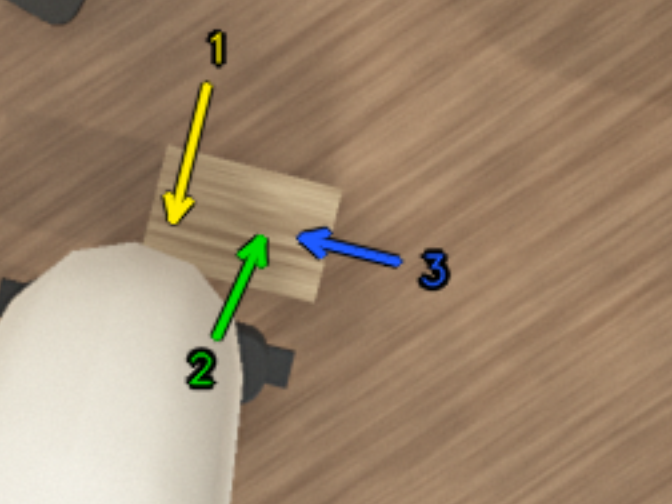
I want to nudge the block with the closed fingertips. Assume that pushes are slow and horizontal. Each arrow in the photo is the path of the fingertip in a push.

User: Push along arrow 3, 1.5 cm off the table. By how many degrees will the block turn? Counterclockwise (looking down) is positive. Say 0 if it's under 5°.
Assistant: 0
